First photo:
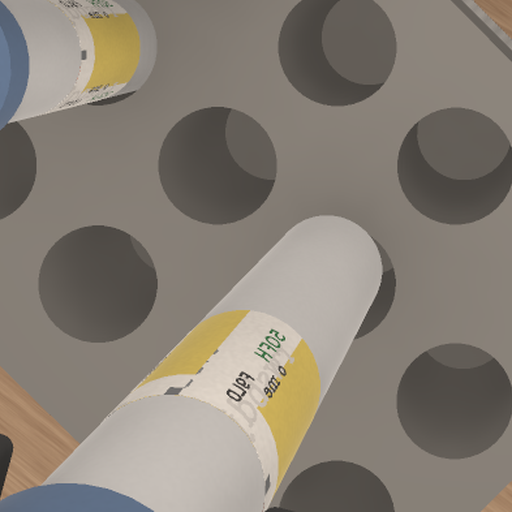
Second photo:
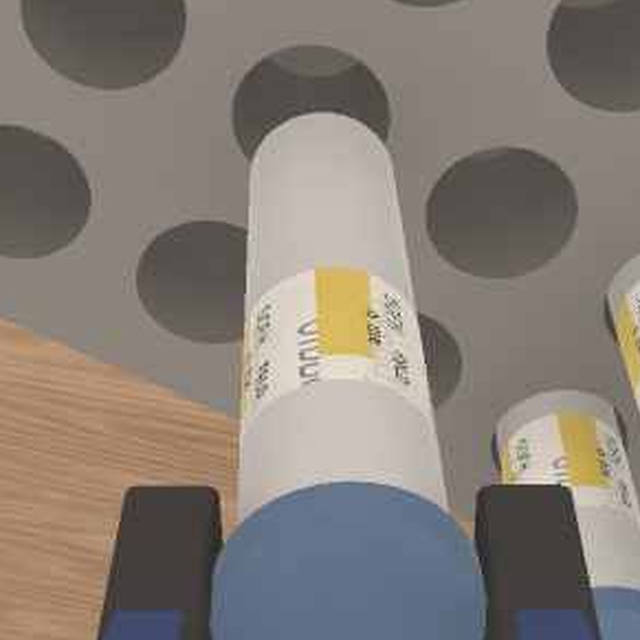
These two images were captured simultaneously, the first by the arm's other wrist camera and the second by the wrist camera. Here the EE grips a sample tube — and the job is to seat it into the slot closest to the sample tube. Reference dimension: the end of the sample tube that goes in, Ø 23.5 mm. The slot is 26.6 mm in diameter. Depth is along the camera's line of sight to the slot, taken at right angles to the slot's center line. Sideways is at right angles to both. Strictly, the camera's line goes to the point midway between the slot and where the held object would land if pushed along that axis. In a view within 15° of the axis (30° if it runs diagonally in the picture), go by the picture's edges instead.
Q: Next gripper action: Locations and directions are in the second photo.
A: Tilt the sample tube's rear end 2 degrees left and 3 degrees away from the camera, pivoting on its tip. Move the sample tube 2.1 mm left and 6.2 mm towards the camera. Then push it straight in.
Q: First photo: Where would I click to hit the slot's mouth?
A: (336, 284)
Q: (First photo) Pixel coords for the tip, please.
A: (329, 267)
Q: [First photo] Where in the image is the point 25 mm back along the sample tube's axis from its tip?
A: (294, 315)
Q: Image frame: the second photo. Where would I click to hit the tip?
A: (321, 175)
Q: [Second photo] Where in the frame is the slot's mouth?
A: (310, 118)
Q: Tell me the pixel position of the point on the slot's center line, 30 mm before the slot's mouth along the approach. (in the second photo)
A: (307, 207)
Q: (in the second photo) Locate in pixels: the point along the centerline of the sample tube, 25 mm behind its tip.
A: (326, 248)
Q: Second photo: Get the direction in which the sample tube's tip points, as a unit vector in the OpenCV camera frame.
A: [-0.03, -0.51, 0.86]
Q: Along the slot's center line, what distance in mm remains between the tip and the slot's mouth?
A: 8.5 mm
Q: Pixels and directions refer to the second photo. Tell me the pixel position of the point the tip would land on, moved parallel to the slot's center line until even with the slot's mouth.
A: (322, 151)
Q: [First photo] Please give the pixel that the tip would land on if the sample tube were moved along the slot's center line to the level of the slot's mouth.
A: (336, 255)
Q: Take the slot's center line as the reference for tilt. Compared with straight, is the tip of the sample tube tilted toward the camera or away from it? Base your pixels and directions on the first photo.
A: The tip is tilted 3° toward the camera.
